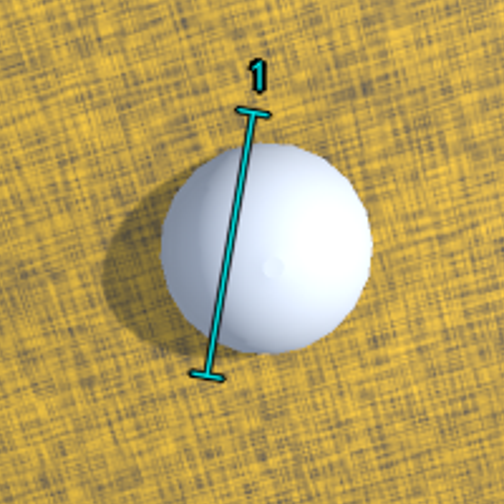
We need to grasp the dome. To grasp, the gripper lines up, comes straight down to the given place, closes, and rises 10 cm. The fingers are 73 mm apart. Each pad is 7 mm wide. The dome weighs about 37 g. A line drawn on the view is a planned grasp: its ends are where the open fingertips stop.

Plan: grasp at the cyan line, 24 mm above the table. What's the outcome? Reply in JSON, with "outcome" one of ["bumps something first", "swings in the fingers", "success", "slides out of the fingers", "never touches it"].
{"outcome": "slides out of the fingers"}
